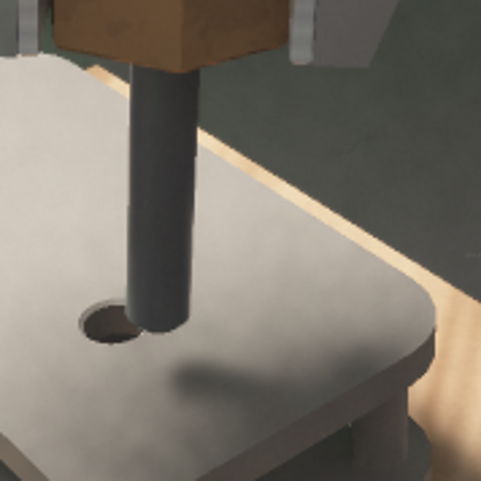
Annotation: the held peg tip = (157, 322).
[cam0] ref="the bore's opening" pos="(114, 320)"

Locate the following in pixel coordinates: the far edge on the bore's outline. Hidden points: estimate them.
(112, 301)
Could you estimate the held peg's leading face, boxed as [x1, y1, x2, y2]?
[136, 311, 178, 333]
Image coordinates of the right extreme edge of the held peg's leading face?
(178, 321)
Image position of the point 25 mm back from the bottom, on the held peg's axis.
(166, 30)
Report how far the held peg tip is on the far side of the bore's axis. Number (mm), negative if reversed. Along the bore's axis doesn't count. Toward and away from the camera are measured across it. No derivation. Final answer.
-7
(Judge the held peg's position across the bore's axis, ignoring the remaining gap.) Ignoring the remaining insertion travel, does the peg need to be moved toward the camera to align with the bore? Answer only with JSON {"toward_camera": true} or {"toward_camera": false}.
{"toward_camera": false}
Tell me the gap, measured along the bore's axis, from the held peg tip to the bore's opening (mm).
5 mm
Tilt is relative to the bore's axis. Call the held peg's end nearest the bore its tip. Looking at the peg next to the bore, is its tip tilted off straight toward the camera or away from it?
Its tip is tilted off toward the camera.
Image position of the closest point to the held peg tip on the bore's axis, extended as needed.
(109, 275)
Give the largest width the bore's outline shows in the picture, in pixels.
63 px
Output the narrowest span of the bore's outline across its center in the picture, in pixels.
39 px
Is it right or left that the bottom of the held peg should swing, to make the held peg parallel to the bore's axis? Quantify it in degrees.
right, 6°
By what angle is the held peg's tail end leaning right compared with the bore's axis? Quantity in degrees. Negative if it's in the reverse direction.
6
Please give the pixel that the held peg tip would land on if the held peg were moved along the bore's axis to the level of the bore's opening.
(162, 368)
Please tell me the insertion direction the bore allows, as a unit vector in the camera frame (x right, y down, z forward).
[0.07, 0.83, 0.55]
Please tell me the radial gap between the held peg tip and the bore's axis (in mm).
8 mm
